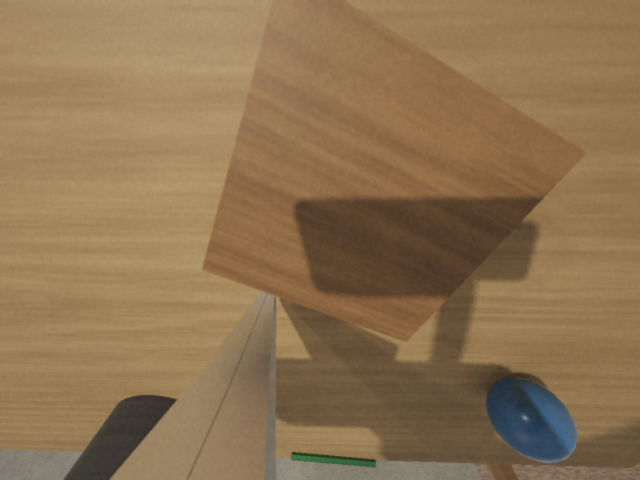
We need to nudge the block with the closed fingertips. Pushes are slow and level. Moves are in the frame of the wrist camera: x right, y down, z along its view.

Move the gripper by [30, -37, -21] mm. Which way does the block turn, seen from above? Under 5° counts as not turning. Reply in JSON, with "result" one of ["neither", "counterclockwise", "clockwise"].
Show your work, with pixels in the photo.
The push goes from [270, 295] to [345, 201].
In the photo, it goes mostly up.
The center of mass is at [357, 196]. Projected to the push's height, it's at [354, 187].
The push's line passes through the center of mass.
Pushing up, through the center of mass, slides it with almost no turn.
Answer: {"result": "neither"}

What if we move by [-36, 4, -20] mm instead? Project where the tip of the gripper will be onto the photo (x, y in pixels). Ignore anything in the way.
[156, 321]
